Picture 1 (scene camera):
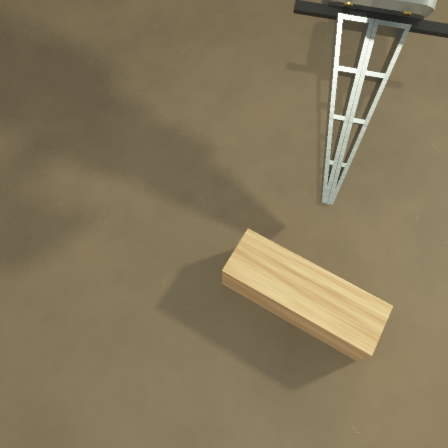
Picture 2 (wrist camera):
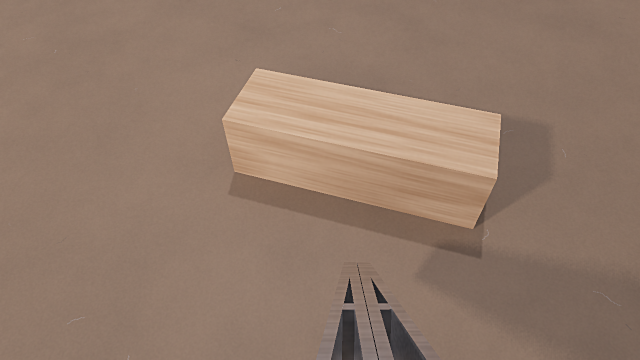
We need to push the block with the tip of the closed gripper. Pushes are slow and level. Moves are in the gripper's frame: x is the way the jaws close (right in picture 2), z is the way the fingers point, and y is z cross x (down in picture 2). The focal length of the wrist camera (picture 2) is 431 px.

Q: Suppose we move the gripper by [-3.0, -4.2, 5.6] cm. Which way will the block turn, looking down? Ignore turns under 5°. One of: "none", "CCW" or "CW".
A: CW

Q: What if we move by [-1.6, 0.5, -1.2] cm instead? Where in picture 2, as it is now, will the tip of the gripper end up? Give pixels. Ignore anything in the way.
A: [300, 317]

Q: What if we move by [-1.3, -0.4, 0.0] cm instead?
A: [312, 268]

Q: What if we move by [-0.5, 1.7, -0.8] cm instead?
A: [338, 349]

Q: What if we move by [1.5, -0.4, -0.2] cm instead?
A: [409, 269]
